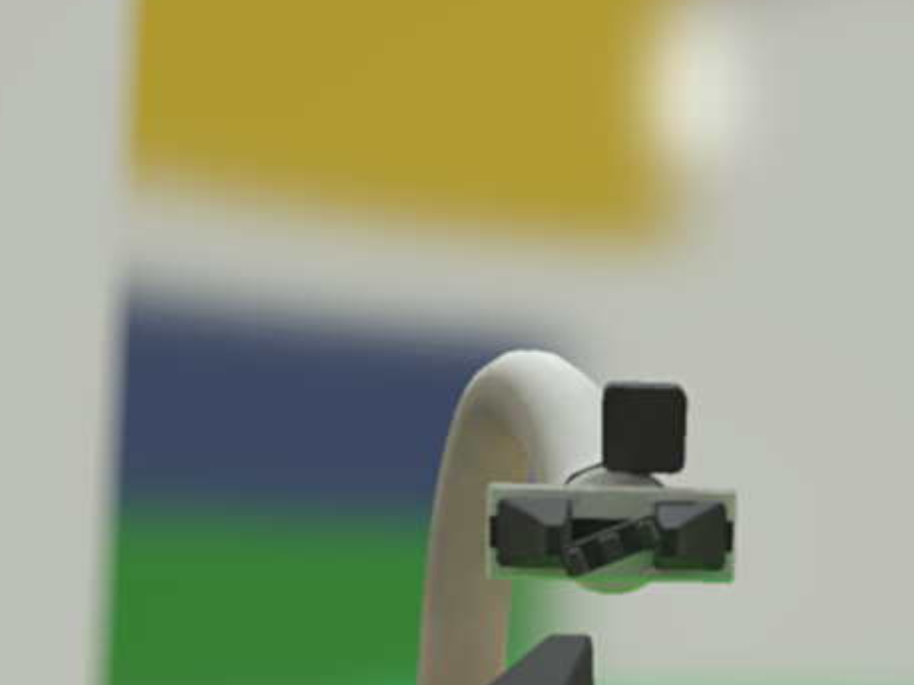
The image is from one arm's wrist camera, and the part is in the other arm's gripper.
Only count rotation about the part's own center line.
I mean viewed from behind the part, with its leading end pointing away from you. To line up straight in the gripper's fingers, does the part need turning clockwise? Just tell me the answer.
No
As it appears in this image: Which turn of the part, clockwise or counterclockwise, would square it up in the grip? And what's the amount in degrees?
22.7 degrees clockwise
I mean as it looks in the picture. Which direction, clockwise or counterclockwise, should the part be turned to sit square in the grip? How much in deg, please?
22.7 degrees clockwise
